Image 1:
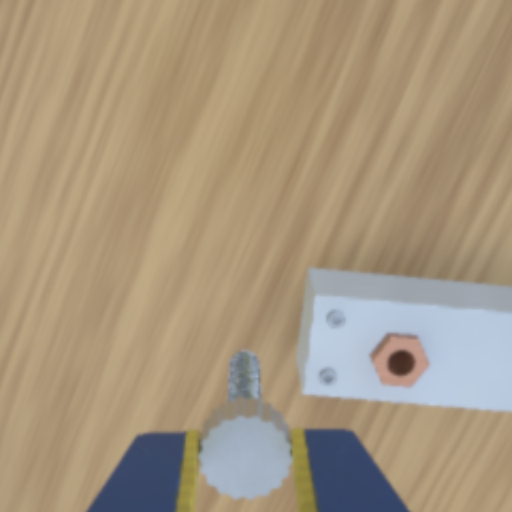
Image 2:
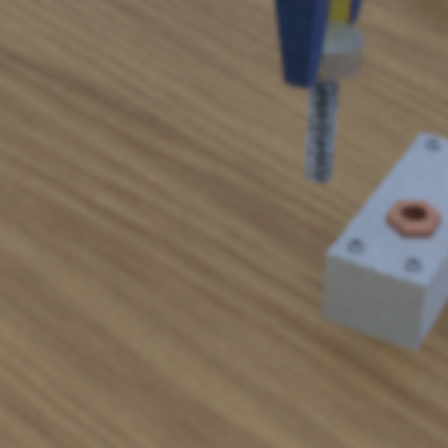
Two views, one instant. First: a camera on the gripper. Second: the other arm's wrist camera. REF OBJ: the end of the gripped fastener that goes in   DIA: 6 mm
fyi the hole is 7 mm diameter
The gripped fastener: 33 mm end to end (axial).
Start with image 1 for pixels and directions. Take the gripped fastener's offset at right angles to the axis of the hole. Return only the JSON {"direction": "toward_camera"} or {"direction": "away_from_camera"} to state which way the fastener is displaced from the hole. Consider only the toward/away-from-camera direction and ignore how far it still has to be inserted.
{"direction": "toward_camera"}
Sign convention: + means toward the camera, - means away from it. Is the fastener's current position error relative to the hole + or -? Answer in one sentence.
The error is +.
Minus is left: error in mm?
-32.6 mm
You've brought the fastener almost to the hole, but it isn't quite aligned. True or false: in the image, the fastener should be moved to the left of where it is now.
False
